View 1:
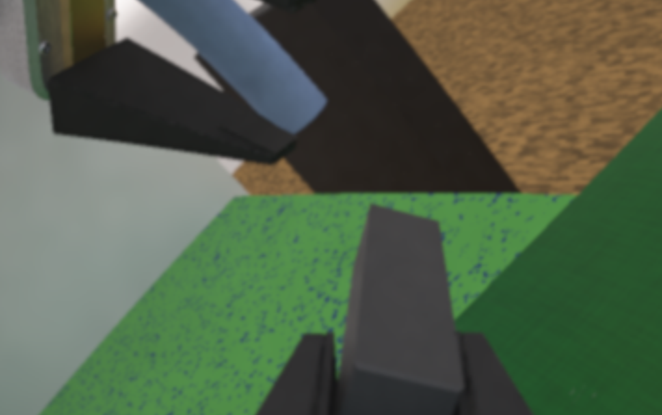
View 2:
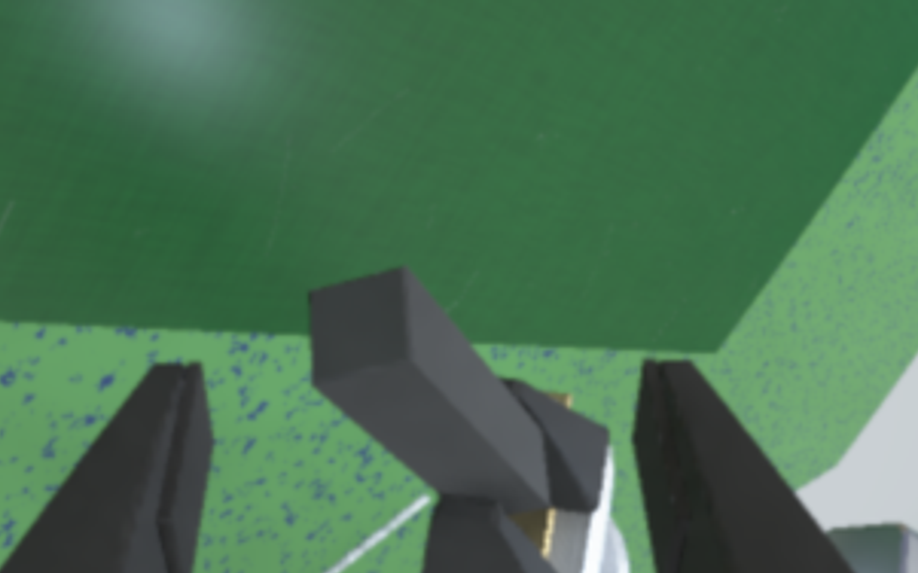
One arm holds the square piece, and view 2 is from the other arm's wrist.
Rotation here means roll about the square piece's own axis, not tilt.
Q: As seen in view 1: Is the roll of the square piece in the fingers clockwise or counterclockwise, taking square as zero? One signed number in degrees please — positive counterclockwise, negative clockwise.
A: -16
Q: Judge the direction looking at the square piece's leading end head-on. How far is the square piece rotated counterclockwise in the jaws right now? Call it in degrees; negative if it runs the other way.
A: 16
